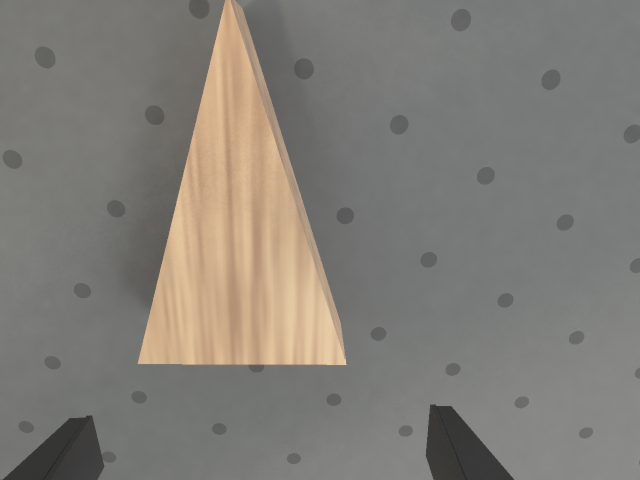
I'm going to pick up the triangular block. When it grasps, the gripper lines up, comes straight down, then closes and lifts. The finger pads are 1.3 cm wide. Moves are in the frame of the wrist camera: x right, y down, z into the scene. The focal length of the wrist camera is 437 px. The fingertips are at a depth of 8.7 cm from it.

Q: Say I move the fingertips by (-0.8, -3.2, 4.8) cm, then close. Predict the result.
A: It's held firmly, and lifts cleanly.
